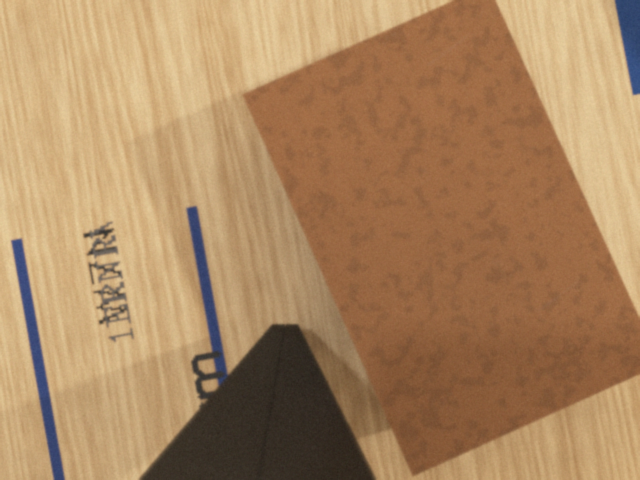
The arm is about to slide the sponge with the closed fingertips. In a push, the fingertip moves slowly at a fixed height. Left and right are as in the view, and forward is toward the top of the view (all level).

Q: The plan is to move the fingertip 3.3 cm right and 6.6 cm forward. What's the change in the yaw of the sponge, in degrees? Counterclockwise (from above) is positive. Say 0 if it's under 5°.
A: -25

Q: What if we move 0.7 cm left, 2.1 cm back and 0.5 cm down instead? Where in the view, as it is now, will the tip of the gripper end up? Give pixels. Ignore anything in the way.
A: (266, 405)
